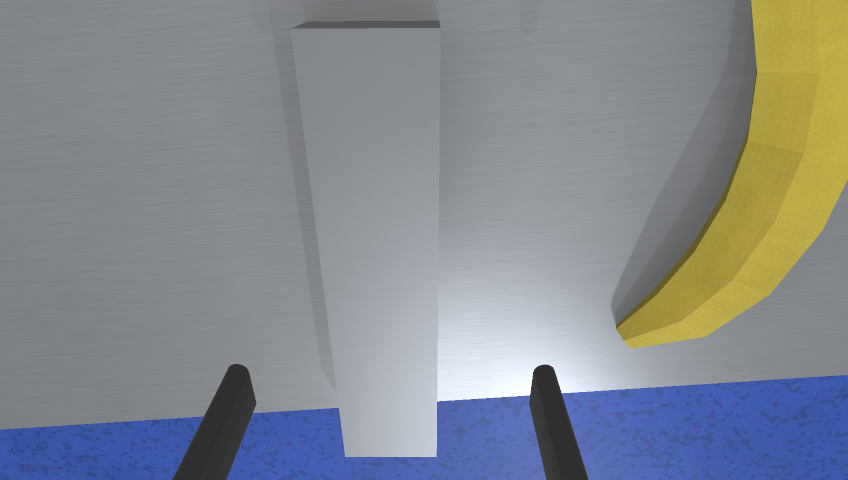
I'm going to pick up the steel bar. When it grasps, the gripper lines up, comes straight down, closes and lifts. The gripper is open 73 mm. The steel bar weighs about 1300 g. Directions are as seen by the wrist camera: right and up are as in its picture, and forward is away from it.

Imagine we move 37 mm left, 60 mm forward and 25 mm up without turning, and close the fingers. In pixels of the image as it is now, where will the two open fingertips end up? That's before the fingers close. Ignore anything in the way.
(211, 273) and (399, 273)

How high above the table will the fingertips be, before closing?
9 mm

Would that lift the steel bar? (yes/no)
no

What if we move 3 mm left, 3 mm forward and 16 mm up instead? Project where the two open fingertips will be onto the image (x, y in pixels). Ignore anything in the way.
(247, 321) and (517, 321)

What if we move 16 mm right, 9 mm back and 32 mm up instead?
(304, 266) and (601, 266)

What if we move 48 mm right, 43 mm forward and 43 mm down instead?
(433, 469) and (641, 470)

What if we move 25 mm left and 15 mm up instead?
(161, 328) and (436, 328)
